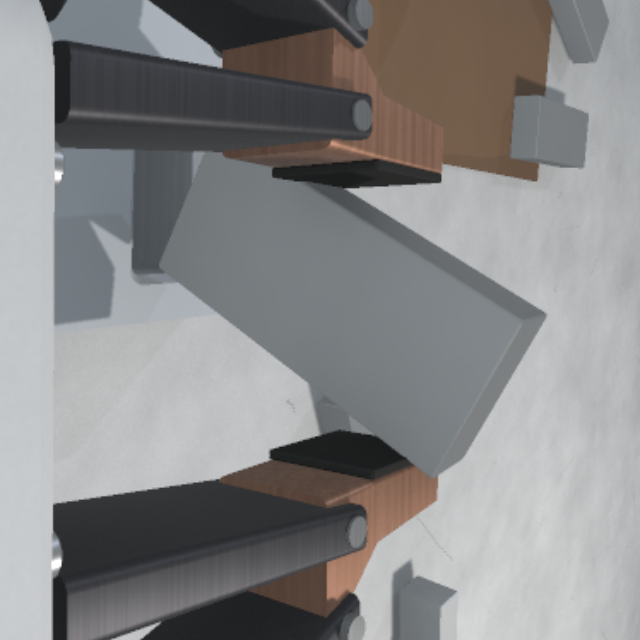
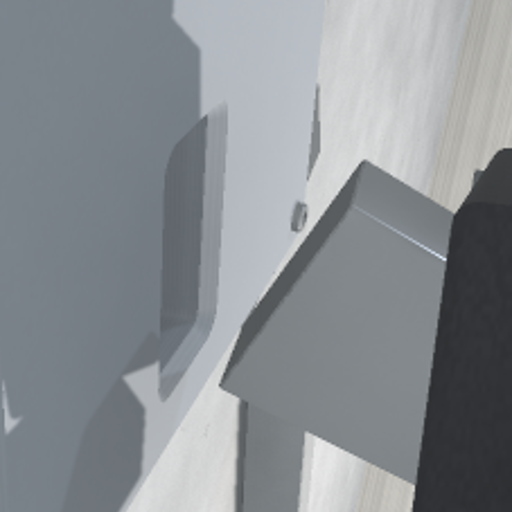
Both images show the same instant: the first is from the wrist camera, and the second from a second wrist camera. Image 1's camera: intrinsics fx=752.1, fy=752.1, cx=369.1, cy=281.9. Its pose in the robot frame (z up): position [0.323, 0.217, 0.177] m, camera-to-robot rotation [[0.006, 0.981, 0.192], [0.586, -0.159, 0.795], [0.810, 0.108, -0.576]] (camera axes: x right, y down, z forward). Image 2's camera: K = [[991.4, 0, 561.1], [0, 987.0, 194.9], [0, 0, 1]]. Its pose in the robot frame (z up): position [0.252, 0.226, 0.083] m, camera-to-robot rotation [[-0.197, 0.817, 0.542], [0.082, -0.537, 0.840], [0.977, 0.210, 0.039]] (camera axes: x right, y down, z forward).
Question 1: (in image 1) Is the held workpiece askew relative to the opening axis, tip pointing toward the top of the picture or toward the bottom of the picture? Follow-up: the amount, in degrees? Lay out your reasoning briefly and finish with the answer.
Tip at (208, 200)
50 mm back along its center line: (393, 328)
If it were straight, that would be at (408, 213)
The difference has a component of 118.4 px toward the bottom of the picture
At about 5.59 px/mm, that's 118.4 / 5.59 = 21.2 mm
Its tail end leans asin(21.2 / 50) = 25° that way, so its tip points toward the top of the picture
Answer: Up, 25°
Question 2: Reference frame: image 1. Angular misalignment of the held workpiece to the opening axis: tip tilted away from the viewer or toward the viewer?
Toward
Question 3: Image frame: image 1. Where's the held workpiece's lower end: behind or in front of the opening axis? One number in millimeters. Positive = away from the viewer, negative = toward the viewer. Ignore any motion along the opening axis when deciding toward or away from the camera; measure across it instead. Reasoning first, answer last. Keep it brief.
Image 1: tip at (208, 200), opening at (169, 198)
Image 2: tip at (291, 272), opening at (193, 252)
Let g be the gap along the axis, d the offset away from image 1's camera, and s the offset downward in image 1
s ≈ -0.1 mm
In image 1 it looks 8.0 mm out along the axis: 0.64 g + 0.77 d = 8.0
In image 2 it looks 12.1 mm out along the axis: 0.96 g + 0.24 d + 0.16 s = 12.1
Solving: g = 12.7 mm, d = -0.1 mm
Answer: -0.1
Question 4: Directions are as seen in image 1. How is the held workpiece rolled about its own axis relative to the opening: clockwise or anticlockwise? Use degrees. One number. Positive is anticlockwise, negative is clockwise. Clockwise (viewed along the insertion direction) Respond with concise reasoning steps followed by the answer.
Across its tip, its midline runs from (181, 267) to (238, 130)
Matched to the opening, that would run from (183, 267) to (235, 130)
So it's rolled about 3° clockwise
Answer: -3
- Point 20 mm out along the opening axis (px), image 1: (233, 202)
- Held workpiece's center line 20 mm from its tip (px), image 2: (421, 344)
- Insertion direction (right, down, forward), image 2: [-0.98, -0.21, -0.04]
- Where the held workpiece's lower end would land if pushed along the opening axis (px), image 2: (193, 251)
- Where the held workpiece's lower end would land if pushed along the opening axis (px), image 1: (169, 198)
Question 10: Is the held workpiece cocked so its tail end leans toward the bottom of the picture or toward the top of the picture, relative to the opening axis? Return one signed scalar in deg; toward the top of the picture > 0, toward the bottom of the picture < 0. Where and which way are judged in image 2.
-17
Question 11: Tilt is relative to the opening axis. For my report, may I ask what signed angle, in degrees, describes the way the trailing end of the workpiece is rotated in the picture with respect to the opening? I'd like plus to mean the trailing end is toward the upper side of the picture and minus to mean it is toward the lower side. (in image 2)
-17°
